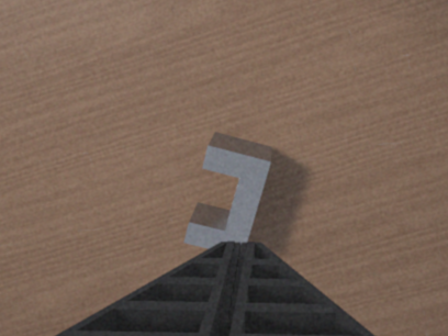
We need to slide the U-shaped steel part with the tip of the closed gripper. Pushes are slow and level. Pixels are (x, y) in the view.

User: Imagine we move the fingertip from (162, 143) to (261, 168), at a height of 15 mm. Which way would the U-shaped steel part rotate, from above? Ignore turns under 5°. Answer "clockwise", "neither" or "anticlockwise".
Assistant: clockwise
